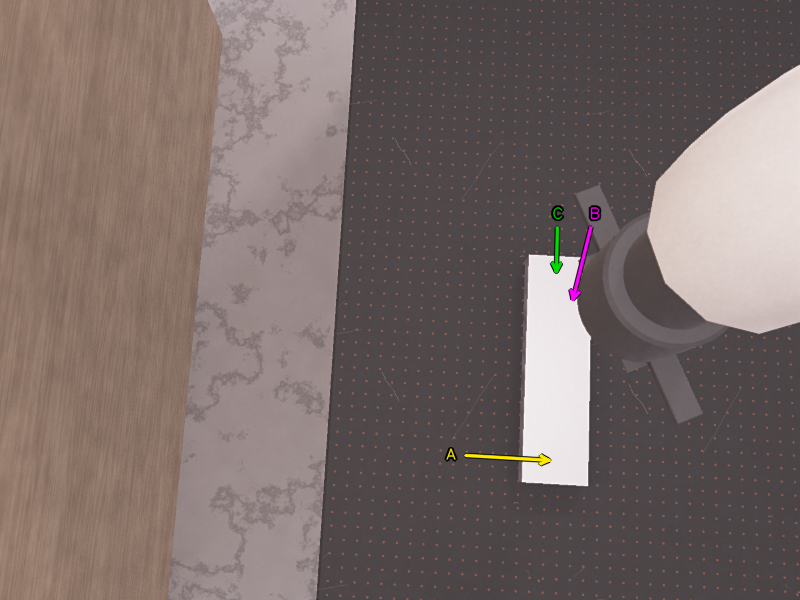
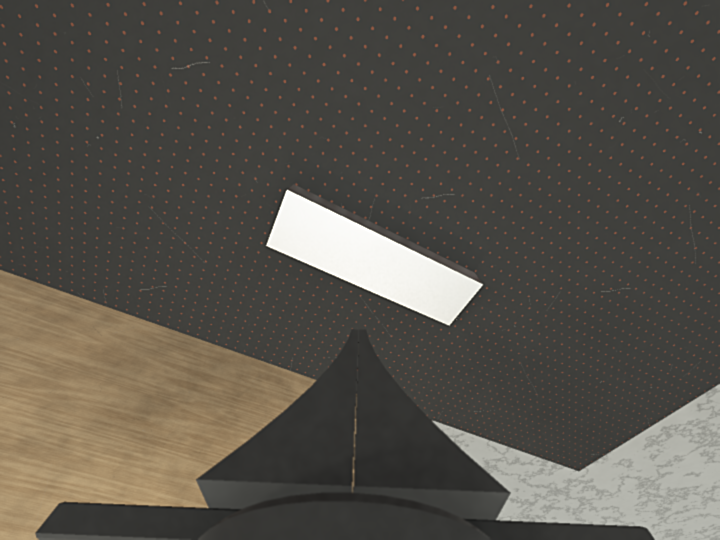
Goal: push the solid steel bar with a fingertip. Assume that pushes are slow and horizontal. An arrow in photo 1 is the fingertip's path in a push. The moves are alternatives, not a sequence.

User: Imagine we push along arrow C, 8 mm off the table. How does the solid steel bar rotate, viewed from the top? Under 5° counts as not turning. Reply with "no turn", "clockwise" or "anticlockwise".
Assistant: no turn

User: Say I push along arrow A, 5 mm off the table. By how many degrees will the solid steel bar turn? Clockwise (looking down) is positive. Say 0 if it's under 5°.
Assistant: -16
